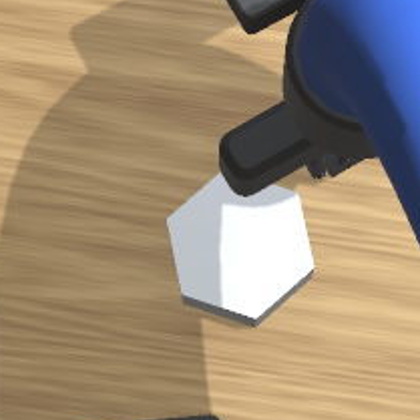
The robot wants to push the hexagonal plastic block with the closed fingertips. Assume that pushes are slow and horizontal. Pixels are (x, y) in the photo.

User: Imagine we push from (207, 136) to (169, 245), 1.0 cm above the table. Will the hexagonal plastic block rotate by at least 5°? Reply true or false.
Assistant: true
